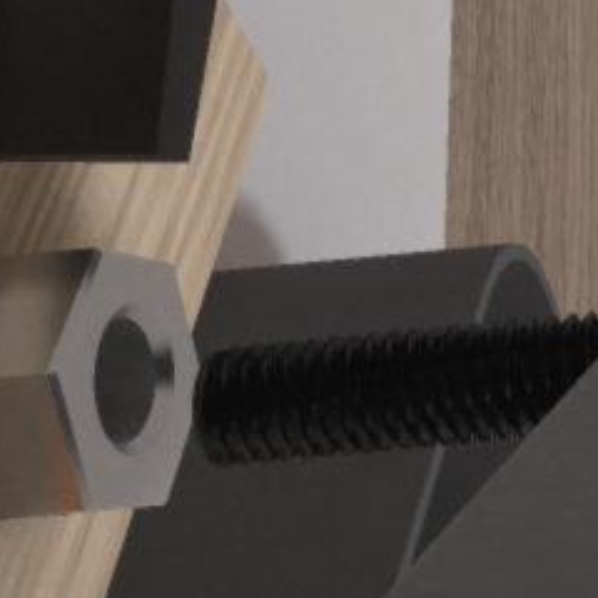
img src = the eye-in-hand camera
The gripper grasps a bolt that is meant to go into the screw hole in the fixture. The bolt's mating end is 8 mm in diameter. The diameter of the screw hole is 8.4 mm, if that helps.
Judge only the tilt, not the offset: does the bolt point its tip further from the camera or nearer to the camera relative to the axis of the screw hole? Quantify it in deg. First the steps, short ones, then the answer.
Tip at (217, 406)
20 mm back along its center line: (526, 377)
If it were straight, that would be at (522, 377)
The difference has a component of 3.4 px further from the camera
At about 4.78 px/mm, that's 3.4 / 4.78 = 0.7 mm
Its back end leans asin(0.7 / 20) = 2° that way, so its tip points nearer to the camera
So: 2 degrees nearer

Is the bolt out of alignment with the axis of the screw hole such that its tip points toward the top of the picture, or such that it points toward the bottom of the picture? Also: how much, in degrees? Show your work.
Tip at (217, 406)
20 mm back along its center line: (526, 377)
If it were straight, that would be at (522, 377)
The difference has a component of 0.0 px toward the bottom of the picture
At about 15.58 px/mm, that's 0.0 / 15.58 = 0.0 mm
Its back end leans asin(0.0 / 20) = 0° that way
So: 0 degrees

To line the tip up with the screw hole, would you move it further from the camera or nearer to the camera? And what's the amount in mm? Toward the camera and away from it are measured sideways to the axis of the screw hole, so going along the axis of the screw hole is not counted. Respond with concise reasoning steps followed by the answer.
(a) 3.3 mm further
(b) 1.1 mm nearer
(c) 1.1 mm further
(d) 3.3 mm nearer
Tip at (217, 406), screw hole at (136, 378)
Gap along the axis ≈ 7.1 mm
Pushed straight in, it lands at (108, 416)
Its miss has a component of 27.5 px nearer to the camera
Scale that way ≈ 8.23 px/mm
Offset = 27.5 / 8.23 = 3.3 mm
So: a

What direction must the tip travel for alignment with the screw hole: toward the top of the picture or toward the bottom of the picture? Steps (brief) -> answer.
Tip at (217, 406), screw hole at (136, 378)
Gap along the axis ≈ 7.1 mm
Pushed straight in, it lands at (108, 416)
Its miss has a component of 35.3 px toward the bottom of the picture
Scale that way ≈ 15.37 px/mm
Offset = 35.3 / 15.37 = 2.3 mm
So: up

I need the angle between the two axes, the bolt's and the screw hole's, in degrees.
2
